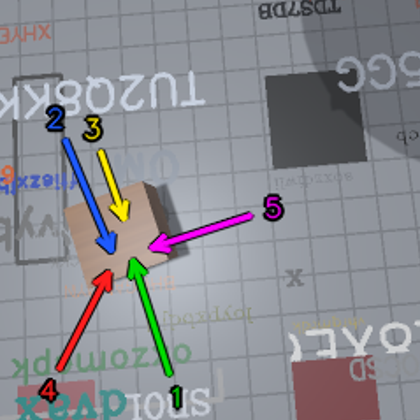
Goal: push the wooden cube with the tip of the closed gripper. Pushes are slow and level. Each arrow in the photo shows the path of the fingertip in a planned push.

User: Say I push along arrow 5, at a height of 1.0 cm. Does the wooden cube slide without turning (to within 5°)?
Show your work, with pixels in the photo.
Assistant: The push goes from (250, 215) to (152, 247).
In the photo, it goes mostly left.
The center of mass is at (124, 234).
The push's line passes below the center of mass.
Pushing left, below the center of mass, turns it clockwise.
Answer: No.
